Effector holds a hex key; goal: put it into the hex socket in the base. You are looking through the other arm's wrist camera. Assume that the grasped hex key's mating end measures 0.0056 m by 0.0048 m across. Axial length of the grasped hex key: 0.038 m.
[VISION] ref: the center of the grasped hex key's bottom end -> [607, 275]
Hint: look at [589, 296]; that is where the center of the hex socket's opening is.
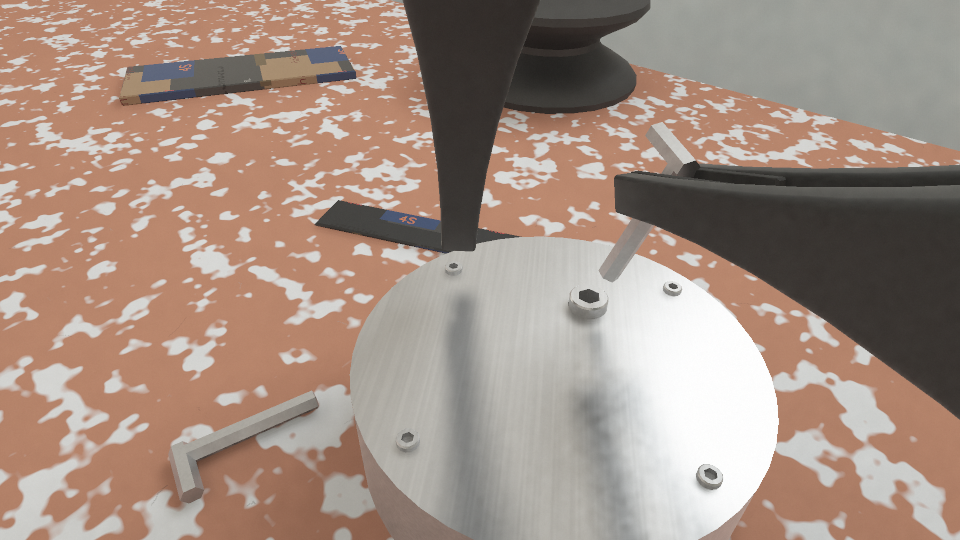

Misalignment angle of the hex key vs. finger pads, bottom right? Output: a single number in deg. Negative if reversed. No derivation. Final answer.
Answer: -17
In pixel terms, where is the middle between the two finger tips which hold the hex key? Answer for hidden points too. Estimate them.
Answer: [653, 187]
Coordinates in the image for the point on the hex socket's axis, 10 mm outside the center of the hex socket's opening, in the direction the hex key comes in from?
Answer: [594, 266]
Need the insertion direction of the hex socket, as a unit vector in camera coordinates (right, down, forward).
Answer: [-0.02, 0.78, 0.62]
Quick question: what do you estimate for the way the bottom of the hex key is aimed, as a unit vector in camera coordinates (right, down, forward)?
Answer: [-0.33, 0.70, 0.63]
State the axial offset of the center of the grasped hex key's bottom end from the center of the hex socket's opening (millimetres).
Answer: 7.4
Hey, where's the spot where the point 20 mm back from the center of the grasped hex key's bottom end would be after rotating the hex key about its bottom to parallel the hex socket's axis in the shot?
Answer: [620, 210]
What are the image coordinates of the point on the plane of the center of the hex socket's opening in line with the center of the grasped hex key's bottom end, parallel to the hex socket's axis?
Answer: [603, 297]
